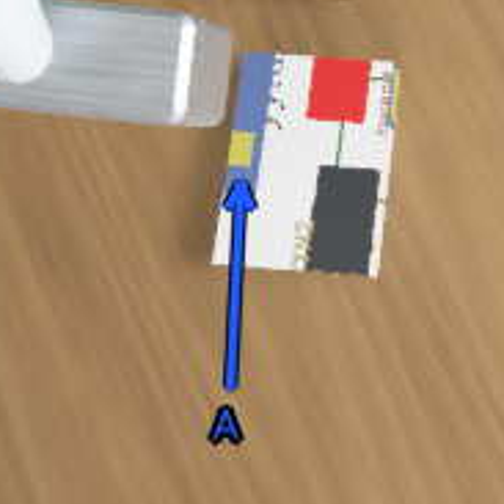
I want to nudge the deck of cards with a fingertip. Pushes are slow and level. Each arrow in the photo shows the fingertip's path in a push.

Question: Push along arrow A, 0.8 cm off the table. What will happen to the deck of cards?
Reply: It slides, and turns clockwise by about 25° (seen from above).
